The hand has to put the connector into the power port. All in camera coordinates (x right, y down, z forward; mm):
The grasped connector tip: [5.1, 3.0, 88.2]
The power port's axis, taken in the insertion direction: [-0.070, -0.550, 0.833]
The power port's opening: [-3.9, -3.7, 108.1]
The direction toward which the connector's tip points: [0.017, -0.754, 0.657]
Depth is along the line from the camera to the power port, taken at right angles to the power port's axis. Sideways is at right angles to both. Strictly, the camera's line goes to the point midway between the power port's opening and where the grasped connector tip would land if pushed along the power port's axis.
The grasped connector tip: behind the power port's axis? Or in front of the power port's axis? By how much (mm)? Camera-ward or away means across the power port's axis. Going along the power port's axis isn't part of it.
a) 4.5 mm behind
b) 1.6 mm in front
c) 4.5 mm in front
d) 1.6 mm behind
c

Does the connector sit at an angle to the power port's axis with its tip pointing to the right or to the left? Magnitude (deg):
7 deg right

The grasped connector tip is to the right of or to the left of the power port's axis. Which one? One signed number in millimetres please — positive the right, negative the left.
8.2

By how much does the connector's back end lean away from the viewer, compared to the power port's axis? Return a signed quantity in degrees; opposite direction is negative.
15
